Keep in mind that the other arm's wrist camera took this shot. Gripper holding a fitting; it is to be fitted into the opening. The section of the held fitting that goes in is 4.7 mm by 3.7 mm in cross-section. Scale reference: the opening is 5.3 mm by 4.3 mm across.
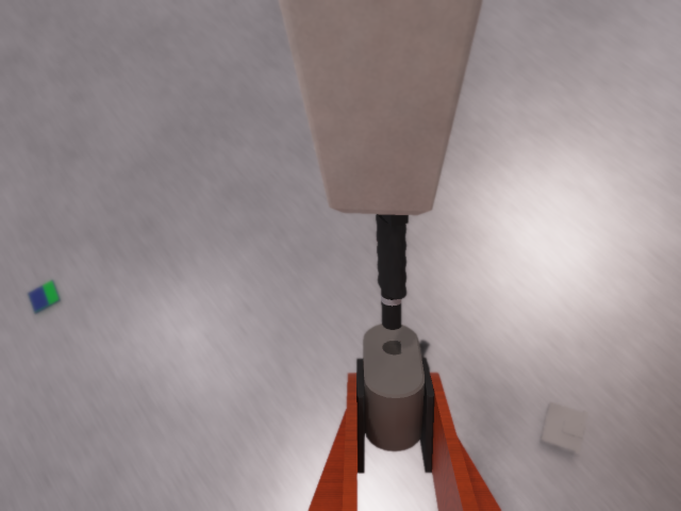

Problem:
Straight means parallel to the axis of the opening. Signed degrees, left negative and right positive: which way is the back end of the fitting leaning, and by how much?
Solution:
-2°
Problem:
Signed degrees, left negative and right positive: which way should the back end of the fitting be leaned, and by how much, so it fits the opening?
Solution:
+2°
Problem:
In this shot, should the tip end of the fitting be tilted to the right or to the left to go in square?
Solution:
It should be tilted to the left.
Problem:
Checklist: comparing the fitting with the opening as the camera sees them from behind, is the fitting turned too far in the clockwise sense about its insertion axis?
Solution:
No
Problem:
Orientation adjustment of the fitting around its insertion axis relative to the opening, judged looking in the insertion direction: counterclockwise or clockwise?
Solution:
clockwise
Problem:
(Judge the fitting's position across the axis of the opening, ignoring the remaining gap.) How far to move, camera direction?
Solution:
5.1 mm away from the camera.
